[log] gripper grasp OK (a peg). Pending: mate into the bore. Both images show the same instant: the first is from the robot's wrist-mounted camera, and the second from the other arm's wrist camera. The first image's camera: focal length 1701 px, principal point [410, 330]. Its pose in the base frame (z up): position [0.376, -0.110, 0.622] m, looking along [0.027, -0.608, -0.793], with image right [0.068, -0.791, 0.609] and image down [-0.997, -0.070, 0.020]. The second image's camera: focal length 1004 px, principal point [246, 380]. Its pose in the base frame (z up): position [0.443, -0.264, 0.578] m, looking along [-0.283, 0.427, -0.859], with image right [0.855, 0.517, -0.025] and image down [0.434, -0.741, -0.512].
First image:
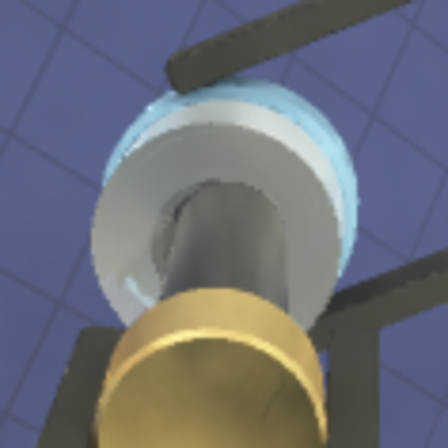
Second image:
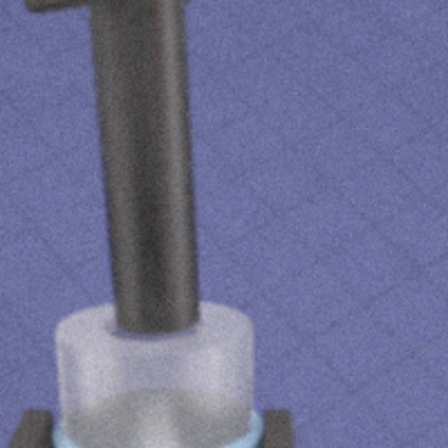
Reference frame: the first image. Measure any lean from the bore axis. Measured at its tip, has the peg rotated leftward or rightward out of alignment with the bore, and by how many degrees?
Leftward, 3°
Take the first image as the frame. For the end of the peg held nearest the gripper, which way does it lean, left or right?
right
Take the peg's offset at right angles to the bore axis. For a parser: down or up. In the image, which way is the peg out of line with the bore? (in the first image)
up
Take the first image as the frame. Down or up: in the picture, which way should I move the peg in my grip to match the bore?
down
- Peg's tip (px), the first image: [230, 236]
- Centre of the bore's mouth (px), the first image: [216, 246]
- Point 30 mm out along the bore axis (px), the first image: [186, 326]
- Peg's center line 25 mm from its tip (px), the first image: [224, 300]
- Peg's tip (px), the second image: [158, 319]
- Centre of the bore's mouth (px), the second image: [154, 325]
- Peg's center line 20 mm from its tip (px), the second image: [148, 174]
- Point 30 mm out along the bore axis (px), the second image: [145, 104]
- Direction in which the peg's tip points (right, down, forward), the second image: [0.03, 0.92, 0.39]
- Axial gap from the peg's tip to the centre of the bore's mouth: 0.0015 m
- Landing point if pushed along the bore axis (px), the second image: [158, 329]
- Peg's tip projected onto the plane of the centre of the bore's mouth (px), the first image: [232, 232]
